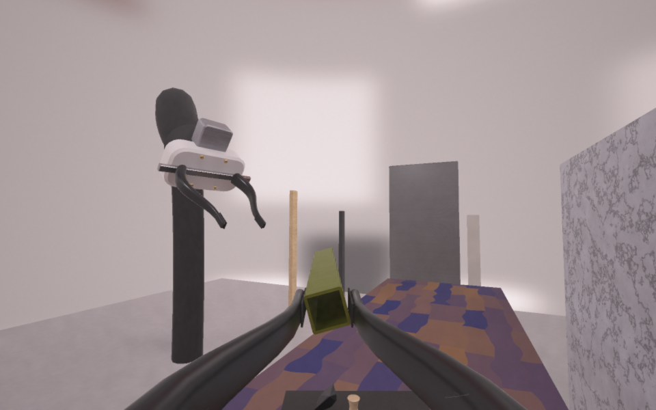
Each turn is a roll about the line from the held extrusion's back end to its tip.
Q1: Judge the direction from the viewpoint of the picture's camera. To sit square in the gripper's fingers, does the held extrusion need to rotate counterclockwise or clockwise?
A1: clockwise
